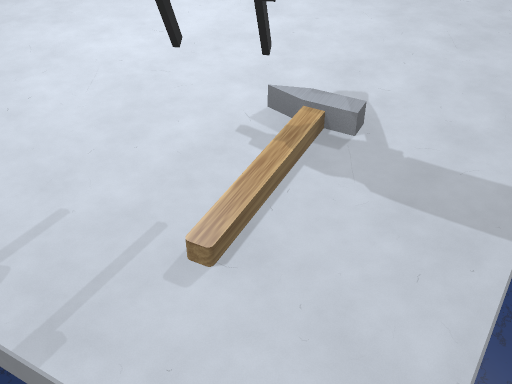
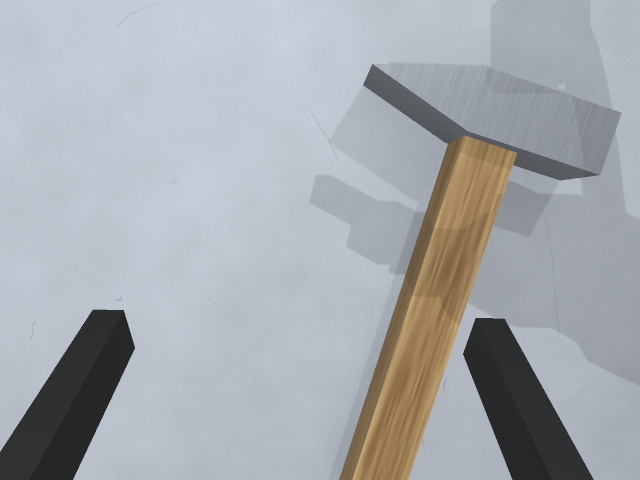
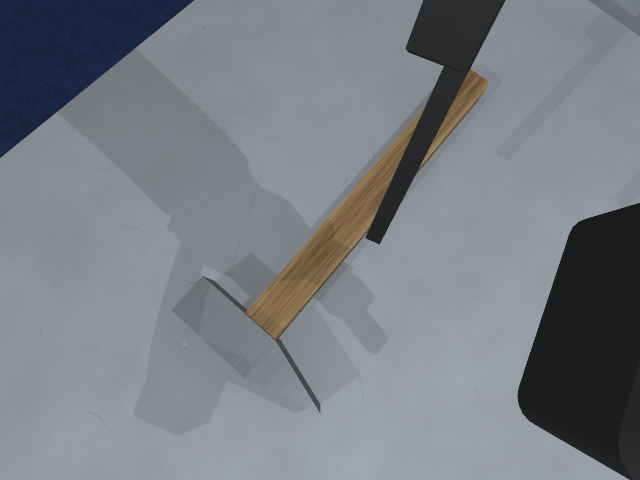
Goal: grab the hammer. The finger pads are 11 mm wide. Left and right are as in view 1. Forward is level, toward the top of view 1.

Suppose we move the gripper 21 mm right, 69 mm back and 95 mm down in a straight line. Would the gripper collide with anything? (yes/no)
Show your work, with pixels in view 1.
Path of the gripper's tip: (221, 46) to (246, 180)
Height above the table: 106 mm to 11 mm
Nothing is in the way.
Answer: no
